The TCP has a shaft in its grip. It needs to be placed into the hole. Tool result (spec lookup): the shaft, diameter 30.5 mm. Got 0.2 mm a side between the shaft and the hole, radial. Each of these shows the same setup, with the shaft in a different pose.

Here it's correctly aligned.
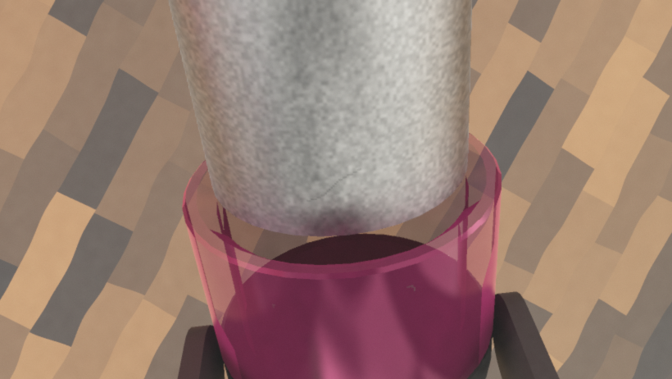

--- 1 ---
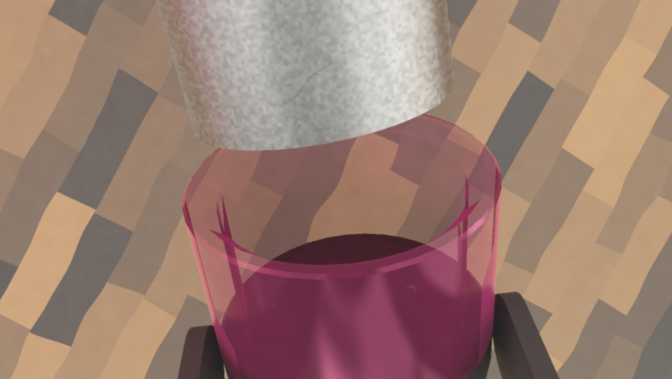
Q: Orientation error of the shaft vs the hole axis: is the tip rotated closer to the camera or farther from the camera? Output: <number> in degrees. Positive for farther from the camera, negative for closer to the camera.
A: -9
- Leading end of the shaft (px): (323, 100)
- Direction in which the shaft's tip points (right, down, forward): [0.17, 0.89, 0.42]

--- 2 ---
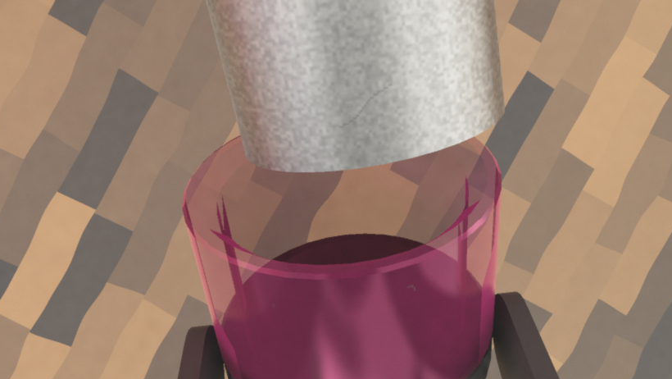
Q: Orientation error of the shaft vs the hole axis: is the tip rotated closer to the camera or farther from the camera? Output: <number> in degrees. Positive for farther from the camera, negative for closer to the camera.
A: -12
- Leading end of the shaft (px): (372, 125)
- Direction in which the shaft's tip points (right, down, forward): [0.19, 0.91, 0.36]

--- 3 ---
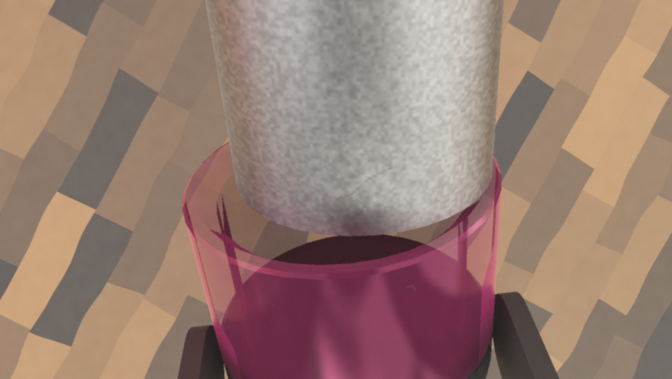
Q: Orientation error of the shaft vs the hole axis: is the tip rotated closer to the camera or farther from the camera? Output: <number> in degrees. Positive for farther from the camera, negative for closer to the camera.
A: -3
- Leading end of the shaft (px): (363, 165)
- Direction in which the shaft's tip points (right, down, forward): [0.06, 0.85, 0.52]

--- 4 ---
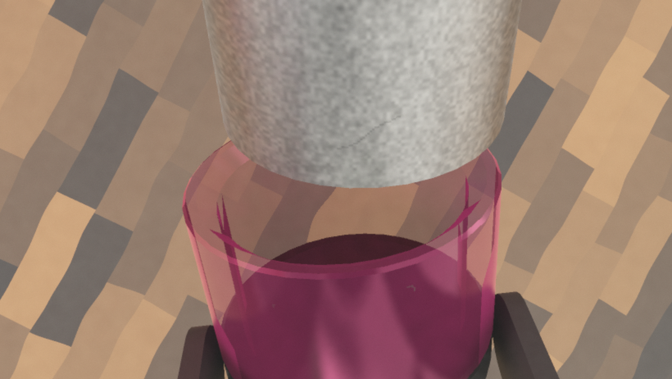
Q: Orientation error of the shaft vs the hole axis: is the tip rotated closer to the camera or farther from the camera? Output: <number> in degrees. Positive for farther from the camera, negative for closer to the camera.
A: 6
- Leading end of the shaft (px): (362, 103)
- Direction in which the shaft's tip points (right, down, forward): [0.03, 0.77, 0.64]

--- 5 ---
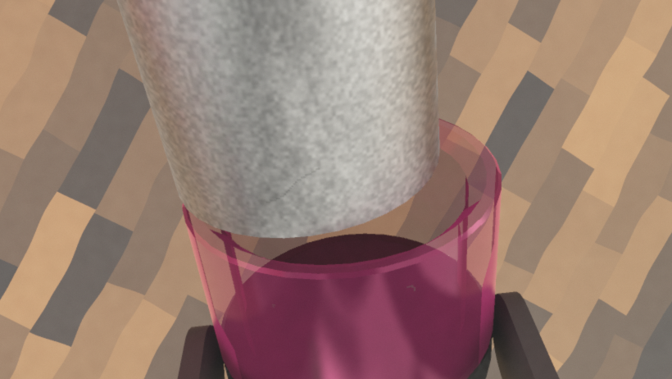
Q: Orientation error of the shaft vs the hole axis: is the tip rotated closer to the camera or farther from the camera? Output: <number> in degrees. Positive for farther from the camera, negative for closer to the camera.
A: 1
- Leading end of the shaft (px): (307, 156)
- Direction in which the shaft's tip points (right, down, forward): [0.11, 0.81, 0.57]

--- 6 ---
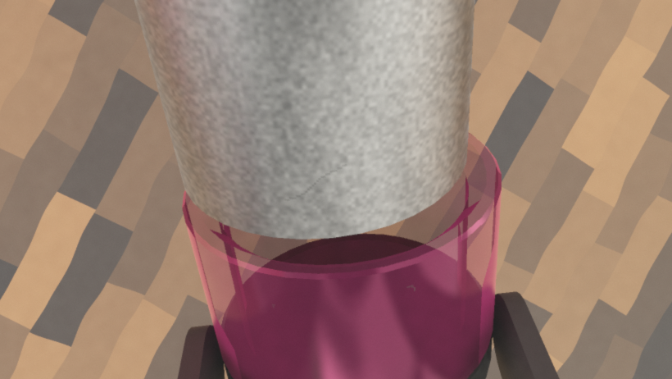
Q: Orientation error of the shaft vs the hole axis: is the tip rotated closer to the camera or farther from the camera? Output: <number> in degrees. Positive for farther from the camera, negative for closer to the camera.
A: 2
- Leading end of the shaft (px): (324, 149)
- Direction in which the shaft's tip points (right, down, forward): [0.07, 0.80, 0.59]
